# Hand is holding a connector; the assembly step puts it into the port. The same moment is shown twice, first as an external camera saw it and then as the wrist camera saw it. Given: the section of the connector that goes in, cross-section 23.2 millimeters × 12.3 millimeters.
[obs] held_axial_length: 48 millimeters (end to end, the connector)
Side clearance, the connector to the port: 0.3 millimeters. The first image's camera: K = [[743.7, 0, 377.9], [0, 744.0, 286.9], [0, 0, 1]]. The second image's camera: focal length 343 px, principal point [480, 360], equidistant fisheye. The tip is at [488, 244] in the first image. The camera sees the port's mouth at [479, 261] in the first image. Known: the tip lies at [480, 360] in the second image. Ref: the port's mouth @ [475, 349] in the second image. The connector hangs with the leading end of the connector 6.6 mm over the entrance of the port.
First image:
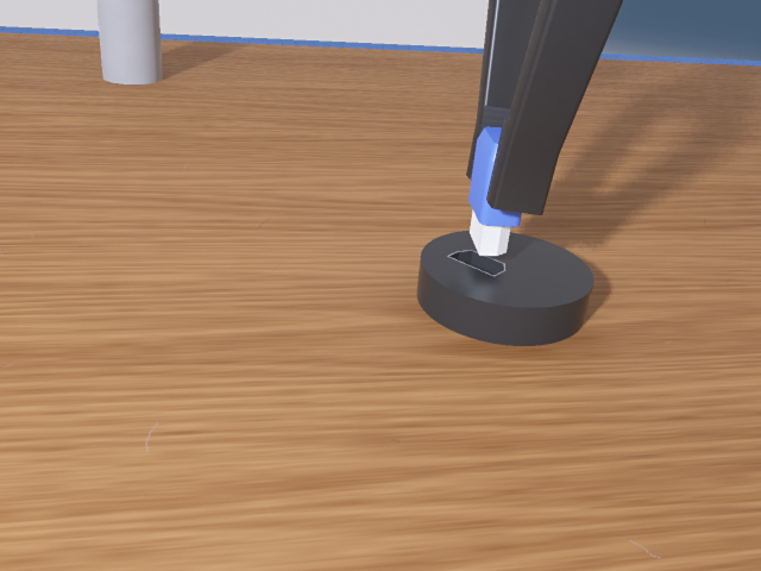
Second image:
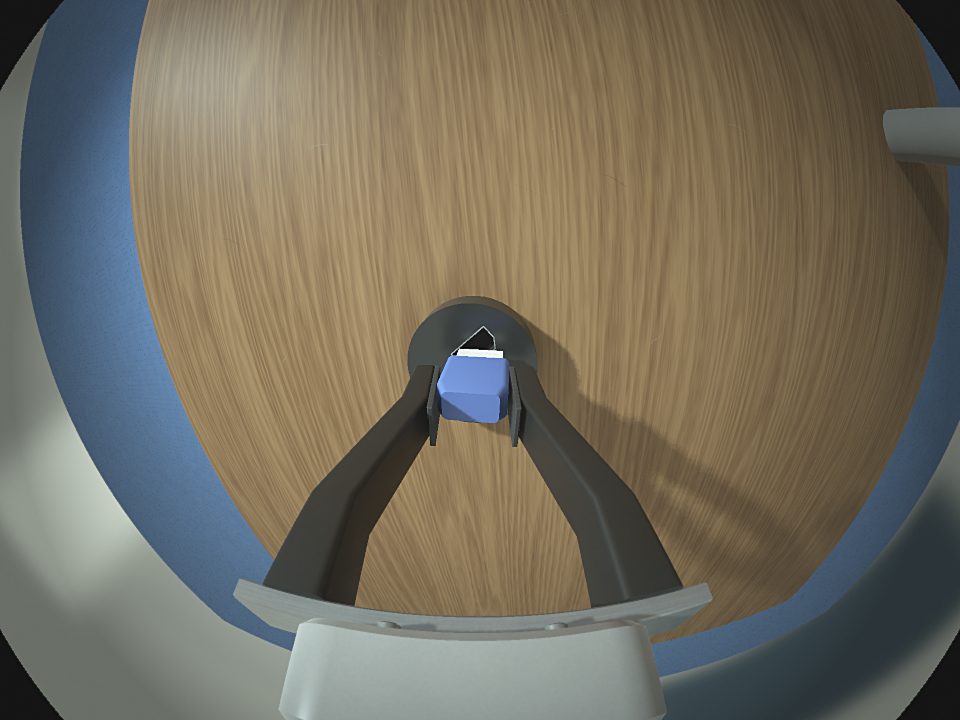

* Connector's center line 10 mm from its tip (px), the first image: [491, 223]
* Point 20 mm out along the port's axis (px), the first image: [486, 218]
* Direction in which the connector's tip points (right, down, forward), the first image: [-0.08, 0.88, 0.47]
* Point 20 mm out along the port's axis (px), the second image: [471, 364]
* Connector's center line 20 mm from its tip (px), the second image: [477, 377]
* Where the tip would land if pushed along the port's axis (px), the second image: [481, 355]
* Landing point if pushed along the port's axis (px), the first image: [485, 258]
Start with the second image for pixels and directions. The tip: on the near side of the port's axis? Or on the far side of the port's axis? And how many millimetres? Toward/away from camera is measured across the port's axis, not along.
Far side, 2.7 mm
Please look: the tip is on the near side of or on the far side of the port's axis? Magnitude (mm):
Far side, 2.7 mm
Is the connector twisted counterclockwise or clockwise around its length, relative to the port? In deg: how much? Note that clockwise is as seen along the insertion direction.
Clockwise, 44.3 degrees
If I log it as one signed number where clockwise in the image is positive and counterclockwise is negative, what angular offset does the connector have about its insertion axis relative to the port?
44.3°
